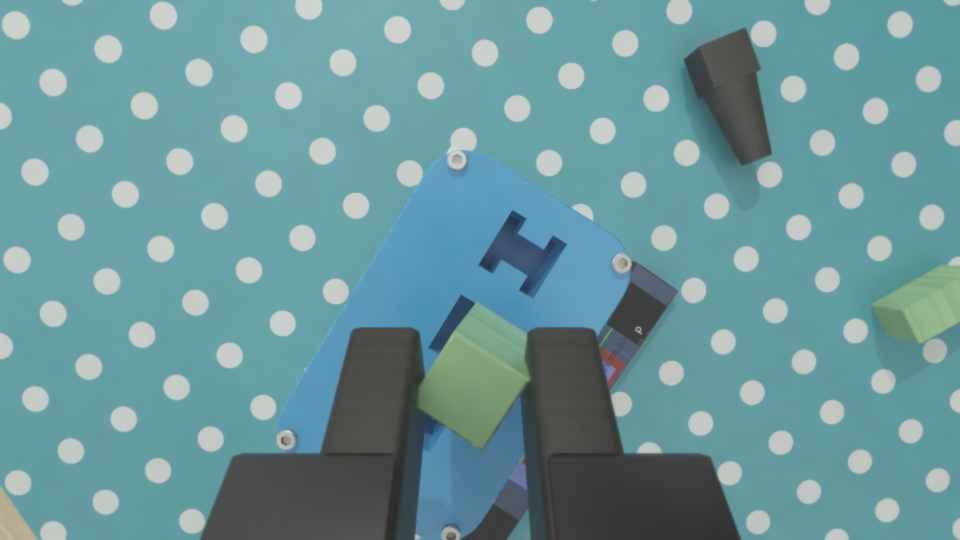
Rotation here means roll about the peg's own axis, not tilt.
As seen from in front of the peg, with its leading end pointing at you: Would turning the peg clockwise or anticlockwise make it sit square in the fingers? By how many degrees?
31.8° clockwise
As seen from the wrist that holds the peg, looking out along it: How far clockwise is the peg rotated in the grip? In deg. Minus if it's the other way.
+31.8
